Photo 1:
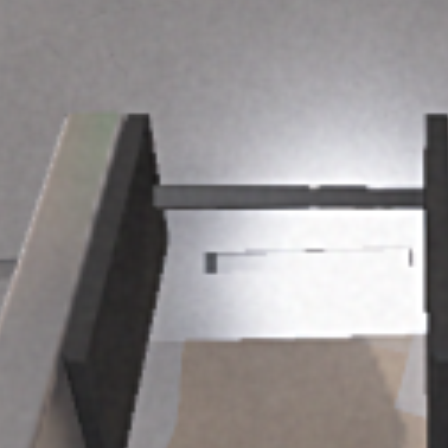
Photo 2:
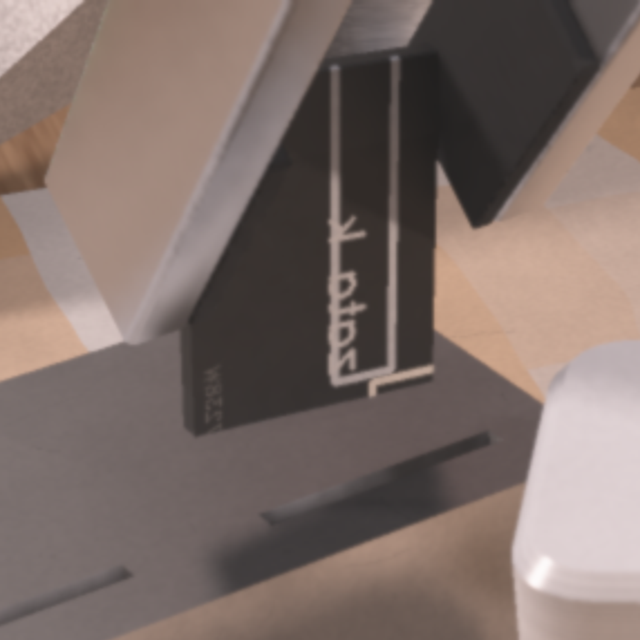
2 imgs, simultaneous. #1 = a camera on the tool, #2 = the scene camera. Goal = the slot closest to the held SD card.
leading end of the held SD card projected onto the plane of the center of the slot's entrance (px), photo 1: [283, 203]
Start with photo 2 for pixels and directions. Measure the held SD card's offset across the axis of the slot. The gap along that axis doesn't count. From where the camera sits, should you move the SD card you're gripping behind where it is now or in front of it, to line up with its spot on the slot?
In front
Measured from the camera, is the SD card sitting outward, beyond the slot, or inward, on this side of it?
Outward
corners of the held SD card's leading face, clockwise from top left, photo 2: [183, 428], [421, 373], [432, 383], [194, 438]
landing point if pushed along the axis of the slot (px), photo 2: [317, 457]
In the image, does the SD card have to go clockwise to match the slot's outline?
No.
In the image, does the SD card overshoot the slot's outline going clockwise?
Yes.
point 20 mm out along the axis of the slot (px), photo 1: [301, 257]
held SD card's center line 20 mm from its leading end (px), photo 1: [286, 198]
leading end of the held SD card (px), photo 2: [310, 405]
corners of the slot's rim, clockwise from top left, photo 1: [204, 252], [413, 246], [413, 267], [204, 273]
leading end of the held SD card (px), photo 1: [280, 201]
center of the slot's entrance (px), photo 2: [383, 476]
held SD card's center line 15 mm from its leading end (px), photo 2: [310, 252]
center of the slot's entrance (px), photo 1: [309, 260]
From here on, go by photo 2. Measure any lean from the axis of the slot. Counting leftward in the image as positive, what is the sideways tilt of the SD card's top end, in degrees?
-6°
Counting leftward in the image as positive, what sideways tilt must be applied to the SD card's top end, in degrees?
6°
